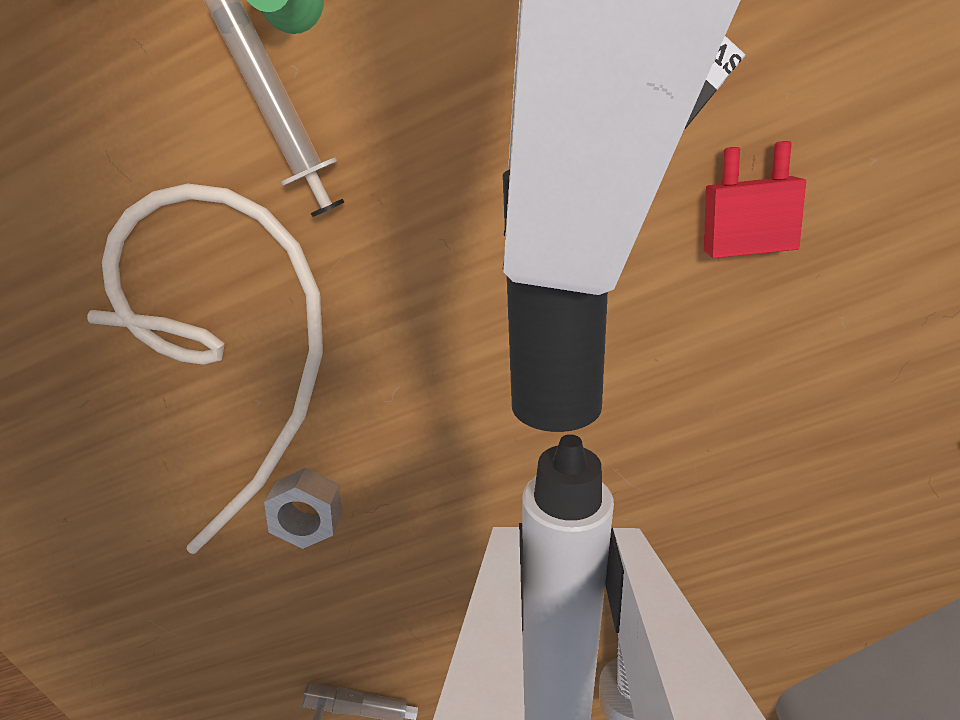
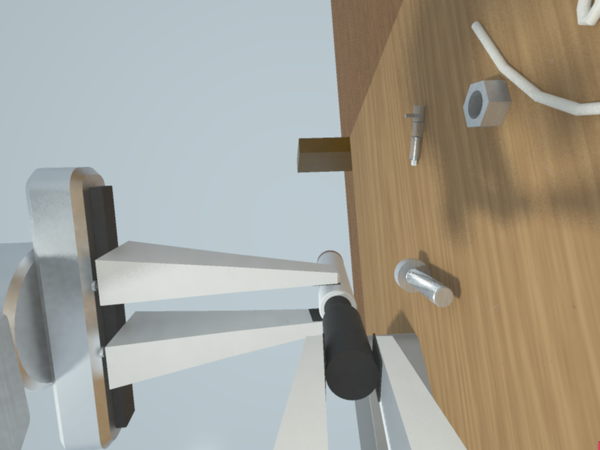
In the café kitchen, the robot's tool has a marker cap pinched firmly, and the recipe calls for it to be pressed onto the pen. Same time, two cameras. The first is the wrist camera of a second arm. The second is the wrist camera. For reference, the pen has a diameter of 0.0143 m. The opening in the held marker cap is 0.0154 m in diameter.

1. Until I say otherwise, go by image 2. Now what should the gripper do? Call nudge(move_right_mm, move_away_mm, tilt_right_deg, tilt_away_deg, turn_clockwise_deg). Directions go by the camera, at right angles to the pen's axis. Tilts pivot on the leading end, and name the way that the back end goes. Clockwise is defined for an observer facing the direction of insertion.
nudge(-0.7, 3.1, 0, 2, 0)
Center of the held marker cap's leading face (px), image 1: (556, 406)
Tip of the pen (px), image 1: (570, 440)
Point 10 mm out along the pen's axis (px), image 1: (573, 398)
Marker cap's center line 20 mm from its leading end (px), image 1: (556, 312)
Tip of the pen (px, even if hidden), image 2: (340, 320)
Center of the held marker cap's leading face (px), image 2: (341, 321)
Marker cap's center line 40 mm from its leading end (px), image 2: (350, 369)
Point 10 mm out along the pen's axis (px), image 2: (341, 330)
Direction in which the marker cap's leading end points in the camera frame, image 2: [0.04, -0.13, 0.99]
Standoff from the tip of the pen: 8.0 mm
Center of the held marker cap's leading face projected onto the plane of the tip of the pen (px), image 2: (340, 314)
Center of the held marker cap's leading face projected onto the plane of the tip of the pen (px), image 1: (555, 440)
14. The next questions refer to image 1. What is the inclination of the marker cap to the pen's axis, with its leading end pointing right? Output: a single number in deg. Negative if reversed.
2
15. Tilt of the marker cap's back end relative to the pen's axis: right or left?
Left
